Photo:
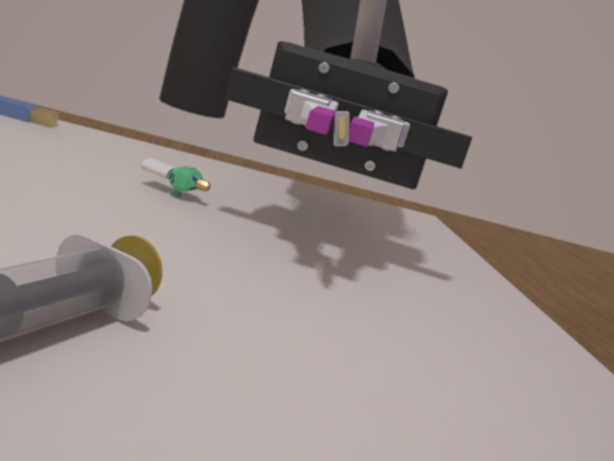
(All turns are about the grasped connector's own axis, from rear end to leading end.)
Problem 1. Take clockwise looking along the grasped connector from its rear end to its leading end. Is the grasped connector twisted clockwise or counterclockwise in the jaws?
clockwise
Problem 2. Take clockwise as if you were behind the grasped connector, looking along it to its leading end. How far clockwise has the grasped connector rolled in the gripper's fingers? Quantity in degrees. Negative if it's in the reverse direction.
15.4
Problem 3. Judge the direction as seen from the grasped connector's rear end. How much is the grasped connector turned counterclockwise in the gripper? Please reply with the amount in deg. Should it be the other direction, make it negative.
-15.4
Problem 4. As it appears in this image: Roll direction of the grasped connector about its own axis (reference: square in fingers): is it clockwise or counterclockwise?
counterclockwise
